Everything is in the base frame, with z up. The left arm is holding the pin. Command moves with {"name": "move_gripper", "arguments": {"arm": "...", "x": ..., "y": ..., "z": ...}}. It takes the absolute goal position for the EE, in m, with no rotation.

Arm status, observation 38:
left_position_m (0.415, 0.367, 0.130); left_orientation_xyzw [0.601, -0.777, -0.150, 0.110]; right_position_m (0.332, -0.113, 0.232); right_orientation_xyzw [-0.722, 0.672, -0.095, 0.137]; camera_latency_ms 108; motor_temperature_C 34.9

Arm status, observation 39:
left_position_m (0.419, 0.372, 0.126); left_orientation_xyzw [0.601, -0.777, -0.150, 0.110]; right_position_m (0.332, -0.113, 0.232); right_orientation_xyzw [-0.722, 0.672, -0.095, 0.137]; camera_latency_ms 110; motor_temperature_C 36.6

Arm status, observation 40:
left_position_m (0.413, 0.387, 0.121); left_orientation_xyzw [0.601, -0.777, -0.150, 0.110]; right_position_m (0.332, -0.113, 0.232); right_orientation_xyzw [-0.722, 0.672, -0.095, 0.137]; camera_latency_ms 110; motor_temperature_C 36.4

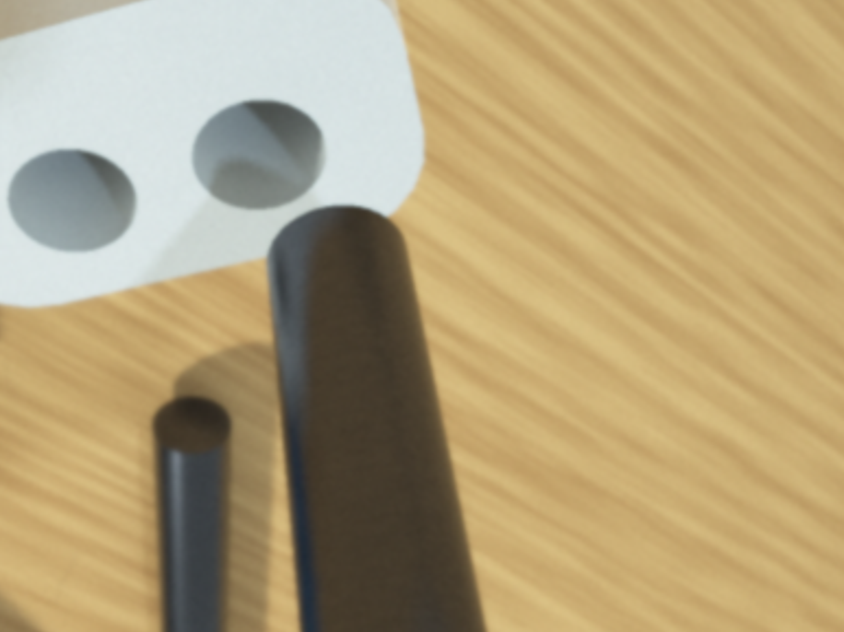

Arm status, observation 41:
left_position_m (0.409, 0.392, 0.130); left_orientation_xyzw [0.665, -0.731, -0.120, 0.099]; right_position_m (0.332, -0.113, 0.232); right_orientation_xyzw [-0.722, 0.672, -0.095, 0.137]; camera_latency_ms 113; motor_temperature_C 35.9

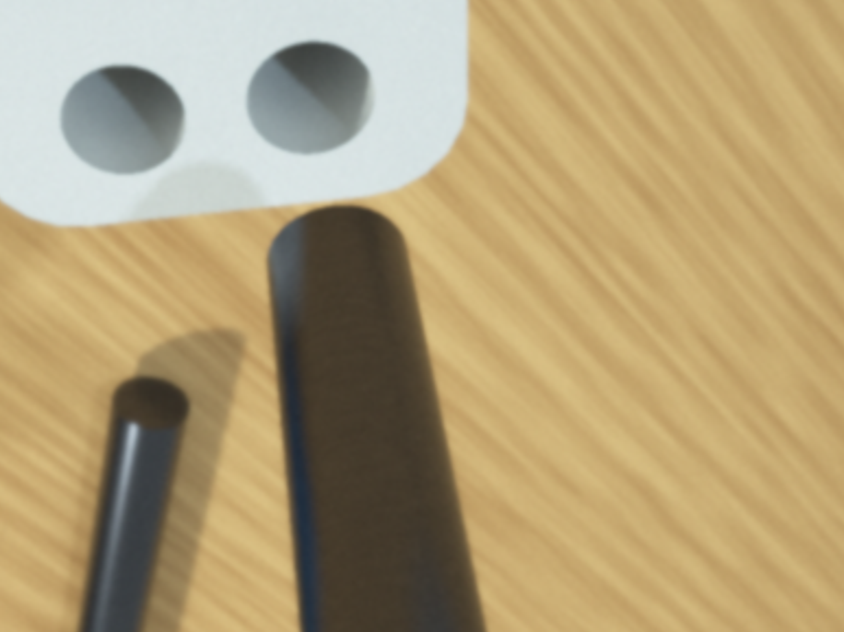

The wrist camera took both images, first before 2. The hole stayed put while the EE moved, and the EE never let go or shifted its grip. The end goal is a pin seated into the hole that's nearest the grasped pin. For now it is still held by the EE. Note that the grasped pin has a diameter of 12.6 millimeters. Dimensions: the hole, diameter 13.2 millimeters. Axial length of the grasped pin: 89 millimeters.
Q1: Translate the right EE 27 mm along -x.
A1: {"name": "move_gripper", "arguments": {"arm": "right", "x": 0.305, "y": -0.113, "z": 0.232}}

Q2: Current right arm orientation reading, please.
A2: [-0.722, 0.672, -0.095, 0.137]
